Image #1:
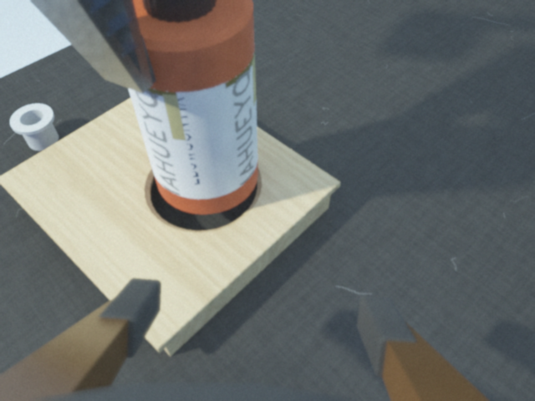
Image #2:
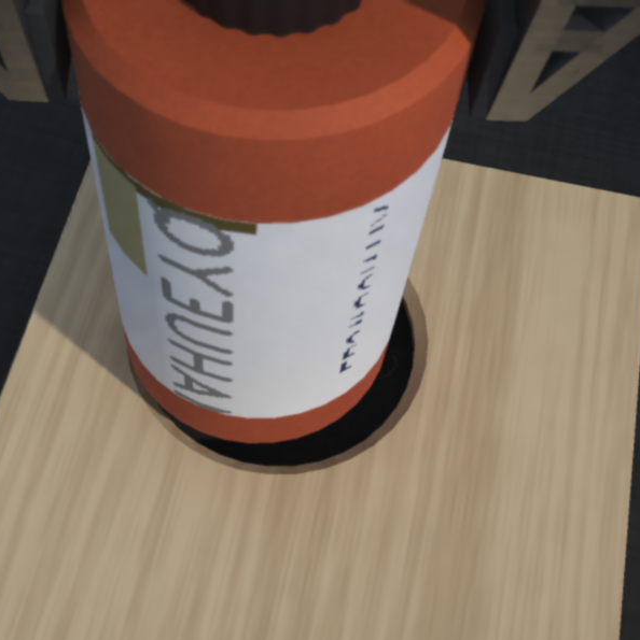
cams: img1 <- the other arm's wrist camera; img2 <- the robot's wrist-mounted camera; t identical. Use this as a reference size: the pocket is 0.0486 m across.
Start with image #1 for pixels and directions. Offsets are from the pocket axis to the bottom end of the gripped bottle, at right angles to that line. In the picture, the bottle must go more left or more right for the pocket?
More left
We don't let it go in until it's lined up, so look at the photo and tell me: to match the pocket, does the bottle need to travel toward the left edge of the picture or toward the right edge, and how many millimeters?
Toward the left edge, 2.6 mm
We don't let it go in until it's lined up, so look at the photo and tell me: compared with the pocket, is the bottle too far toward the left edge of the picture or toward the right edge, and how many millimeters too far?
Toward the right edge, 2.6 mm
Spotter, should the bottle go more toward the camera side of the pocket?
Yes
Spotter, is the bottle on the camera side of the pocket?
No
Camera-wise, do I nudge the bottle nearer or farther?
nearer
